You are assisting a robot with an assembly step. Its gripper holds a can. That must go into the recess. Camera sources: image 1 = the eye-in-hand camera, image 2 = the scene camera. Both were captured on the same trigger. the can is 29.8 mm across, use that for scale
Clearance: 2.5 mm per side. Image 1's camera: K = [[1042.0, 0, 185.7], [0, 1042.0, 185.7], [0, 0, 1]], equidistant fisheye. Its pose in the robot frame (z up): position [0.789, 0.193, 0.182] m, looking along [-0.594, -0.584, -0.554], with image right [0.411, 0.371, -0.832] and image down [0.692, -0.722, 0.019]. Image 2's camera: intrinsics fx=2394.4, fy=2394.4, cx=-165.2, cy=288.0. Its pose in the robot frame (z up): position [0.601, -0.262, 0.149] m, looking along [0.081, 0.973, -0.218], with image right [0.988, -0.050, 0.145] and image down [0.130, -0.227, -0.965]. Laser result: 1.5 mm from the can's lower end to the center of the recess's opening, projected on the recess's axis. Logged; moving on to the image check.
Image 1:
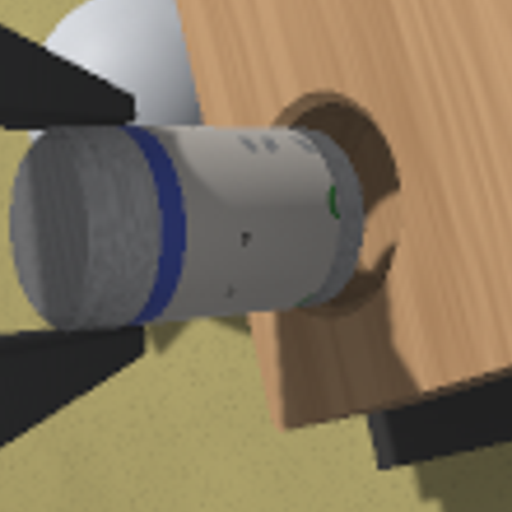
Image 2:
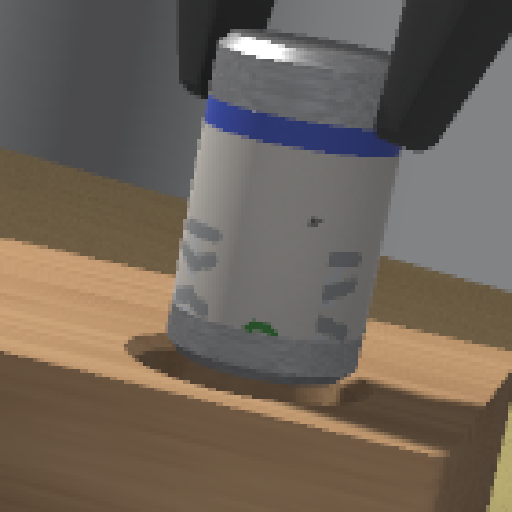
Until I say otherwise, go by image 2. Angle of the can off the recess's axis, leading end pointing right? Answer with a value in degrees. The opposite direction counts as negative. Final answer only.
0
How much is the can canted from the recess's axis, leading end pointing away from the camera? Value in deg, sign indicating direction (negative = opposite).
0
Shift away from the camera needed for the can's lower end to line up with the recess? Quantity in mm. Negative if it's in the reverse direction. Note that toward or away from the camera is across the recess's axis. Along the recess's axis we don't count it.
1.4
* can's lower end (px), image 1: (312, 216)
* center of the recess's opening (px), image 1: (320, 205)
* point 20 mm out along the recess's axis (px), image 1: (225, 209)
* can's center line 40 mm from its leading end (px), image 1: (106, 226)
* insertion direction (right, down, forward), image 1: [0.83, -0.02, 0.55]
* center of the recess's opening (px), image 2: (247, 367)
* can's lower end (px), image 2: (258, 361)
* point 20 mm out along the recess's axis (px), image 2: (271, 243)
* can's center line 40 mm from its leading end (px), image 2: (306, 109)
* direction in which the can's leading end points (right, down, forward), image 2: [-0.15, 0.97, 0.22]
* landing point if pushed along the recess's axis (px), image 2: (256, 371)
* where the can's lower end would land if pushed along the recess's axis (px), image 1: (319, 216)
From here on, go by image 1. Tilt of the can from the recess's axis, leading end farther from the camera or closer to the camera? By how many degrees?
0 deg
